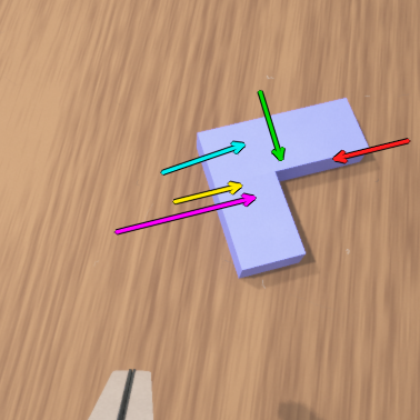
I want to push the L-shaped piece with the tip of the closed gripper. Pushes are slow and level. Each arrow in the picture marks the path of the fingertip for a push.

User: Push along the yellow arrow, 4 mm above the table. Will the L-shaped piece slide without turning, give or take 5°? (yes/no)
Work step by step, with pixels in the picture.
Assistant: The push goes from [175, 201] to [239, 185].
In the picture, it goes mostly right.
The center of mass is at [272, 173].
The push's line passes through the center of mass.
Pushing right, through the center of mass, slides it with almost no turn.
Answer: yes
